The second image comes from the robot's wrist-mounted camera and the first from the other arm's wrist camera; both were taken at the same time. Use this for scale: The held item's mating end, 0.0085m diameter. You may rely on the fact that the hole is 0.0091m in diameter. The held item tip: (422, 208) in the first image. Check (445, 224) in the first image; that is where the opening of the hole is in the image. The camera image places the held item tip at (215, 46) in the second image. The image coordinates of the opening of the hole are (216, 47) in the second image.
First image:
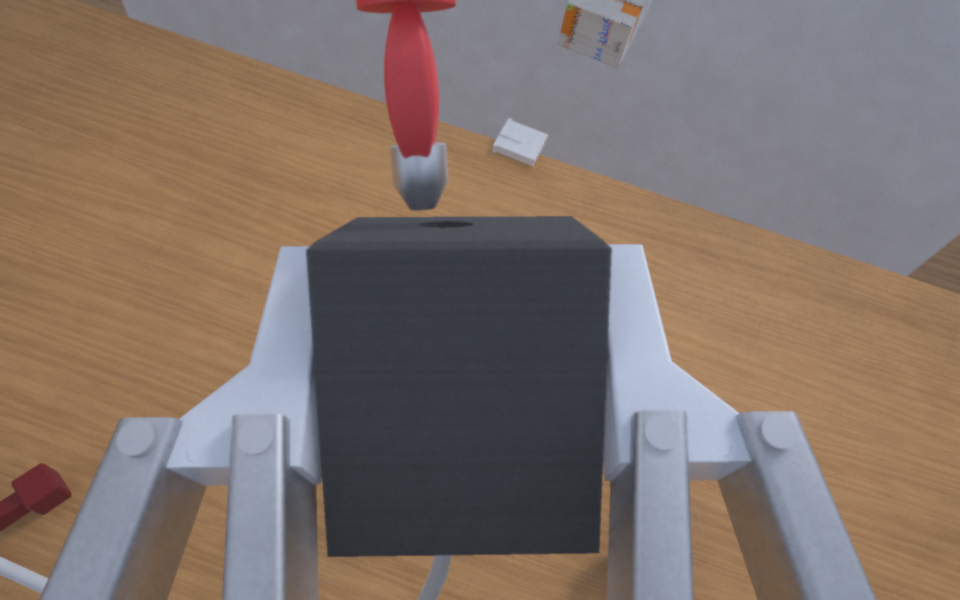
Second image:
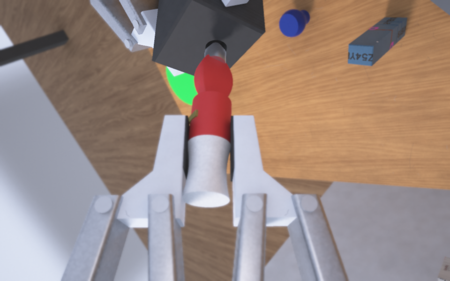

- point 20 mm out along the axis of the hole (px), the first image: (442, 92)

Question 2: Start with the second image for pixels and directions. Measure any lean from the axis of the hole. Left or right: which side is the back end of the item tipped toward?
Left

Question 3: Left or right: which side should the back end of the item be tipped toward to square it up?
Right
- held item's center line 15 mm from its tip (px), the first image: (414, 107)
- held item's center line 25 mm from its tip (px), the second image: (212, 95)
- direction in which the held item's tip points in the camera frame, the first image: [0.05, 0.95, 0.31]
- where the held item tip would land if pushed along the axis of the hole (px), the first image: (423, 225)
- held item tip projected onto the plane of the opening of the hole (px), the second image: (216, 41)

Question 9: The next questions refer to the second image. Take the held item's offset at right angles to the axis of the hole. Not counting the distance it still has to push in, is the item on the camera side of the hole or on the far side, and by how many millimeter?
On the camera side, 3.9 mm.

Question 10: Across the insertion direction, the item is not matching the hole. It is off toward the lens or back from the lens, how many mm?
Toward the lens, 3.9 mm.
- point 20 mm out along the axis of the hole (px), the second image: (216, 87)

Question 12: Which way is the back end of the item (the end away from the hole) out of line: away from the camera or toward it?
Toward it

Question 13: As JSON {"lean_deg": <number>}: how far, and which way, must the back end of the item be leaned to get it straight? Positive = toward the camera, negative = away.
{"lean_deg": -4}
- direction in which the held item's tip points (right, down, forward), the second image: [0.03, -0.87, 0.49]
